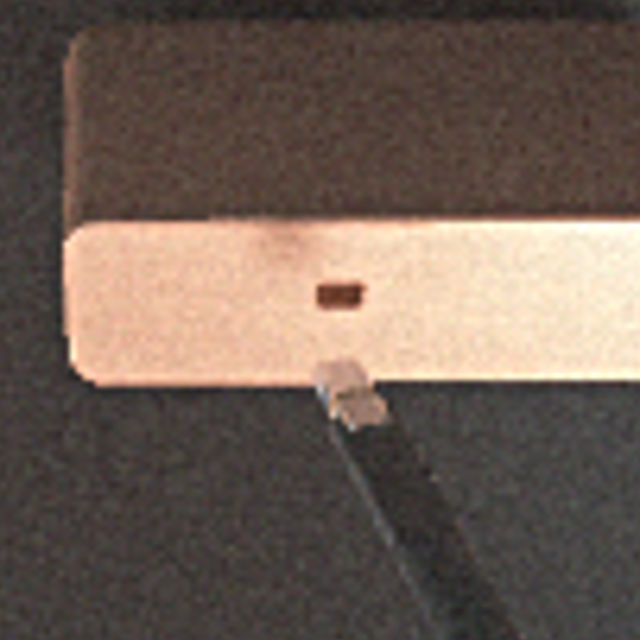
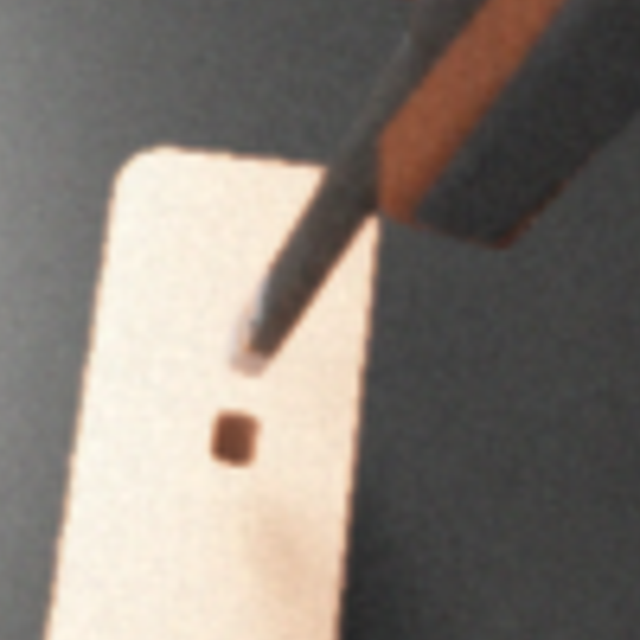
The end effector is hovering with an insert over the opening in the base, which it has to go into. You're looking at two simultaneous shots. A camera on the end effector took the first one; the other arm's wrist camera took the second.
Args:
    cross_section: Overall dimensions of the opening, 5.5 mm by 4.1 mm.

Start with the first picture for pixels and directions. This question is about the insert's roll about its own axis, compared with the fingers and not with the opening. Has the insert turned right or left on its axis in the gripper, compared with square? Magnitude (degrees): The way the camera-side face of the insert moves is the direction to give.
Hard to tell from this view: somewhere between 3 deg left and 27 deg right. I'd look again from closer, or from another side.

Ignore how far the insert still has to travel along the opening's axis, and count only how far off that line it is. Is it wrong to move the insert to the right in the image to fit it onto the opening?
No

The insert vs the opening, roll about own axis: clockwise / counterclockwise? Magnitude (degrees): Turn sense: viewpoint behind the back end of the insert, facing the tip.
Can't tell exactly from this view: somewhere between 6 deg clockwise and 24 deg counterclockwise. A closer look or another angle would help.

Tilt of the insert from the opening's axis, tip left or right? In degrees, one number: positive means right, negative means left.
-15

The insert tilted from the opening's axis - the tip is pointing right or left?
left

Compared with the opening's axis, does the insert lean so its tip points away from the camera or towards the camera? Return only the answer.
away
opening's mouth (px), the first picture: (340, 295)
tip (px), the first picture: (336, 372)
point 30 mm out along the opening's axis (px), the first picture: (359, 496)
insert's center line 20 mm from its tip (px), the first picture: (398, 487)
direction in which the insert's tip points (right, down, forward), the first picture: [-0.28, -0.68, 0.68]
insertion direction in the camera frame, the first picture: [-0.03, -0.79, 0.61]
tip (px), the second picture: (248, 348)
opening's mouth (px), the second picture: (235, 437)
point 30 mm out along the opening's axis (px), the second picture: (273, 230)
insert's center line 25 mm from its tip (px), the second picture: (317, 240)
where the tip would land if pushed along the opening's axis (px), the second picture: (234, 425)
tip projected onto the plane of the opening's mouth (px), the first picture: (329, 296)

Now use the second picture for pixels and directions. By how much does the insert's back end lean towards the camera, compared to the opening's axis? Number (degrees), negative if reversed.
14

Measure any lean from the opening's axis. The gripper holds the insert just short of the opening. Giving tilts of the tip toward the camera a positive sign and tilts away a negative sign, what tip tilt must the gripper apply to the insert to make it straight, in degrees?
+14°

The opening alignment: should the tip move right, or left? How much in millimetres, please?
0 mm
